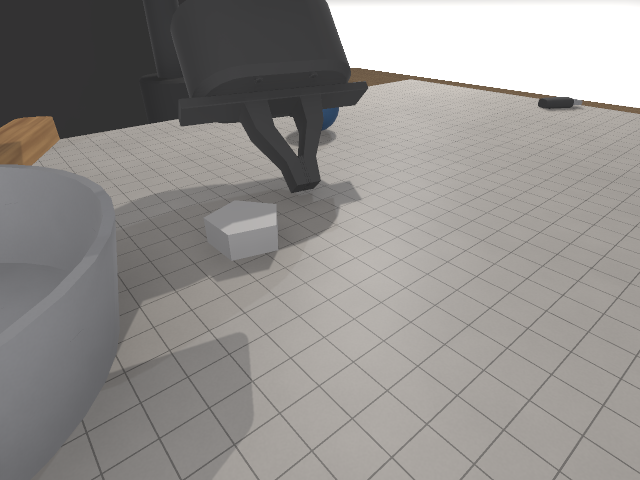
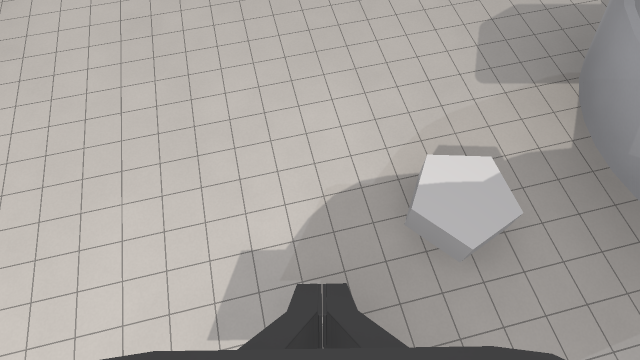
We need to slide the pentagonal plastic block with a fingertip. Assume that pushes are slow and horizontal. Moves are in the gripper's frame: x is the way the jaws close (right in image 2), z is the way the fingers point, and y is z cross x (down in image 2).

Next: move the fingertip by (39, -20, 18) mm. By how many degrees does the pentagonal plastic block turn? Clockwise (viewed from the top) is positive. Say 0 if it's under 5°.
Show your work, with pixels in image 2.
The push goes from (322, 303) to (432, 223).
In image 2, it goes mostly right.
The center of mass is at (458, 203).
The push's line passes through the center of mass.
Pushing right, through the center of mass, slides it with almost no turn.
Answer: 0
